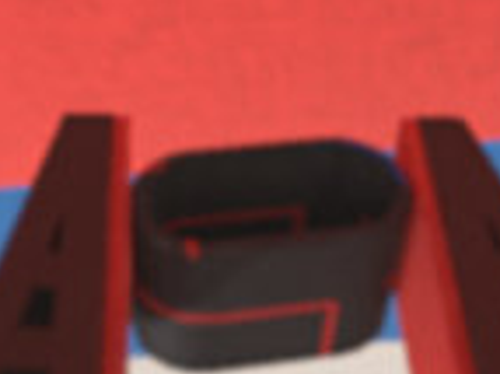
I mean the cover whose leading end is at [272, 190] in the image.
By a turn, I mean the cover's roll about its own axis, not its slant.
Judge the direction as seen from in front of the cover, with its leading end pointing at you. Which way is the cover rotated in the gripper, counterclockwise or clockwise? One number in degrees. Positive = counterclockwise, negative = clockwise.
+8.8
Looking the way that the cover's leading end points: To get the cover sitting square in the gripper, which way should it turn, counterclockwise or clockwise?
counterclockwise
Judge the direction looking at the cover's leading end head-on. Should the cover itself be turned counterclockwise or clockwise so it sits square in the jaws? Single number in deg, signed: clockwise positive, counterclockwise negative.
+8.8
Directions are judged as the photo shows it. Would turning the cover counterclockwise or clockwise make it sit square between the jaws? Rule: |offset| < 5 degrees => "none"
clockwise
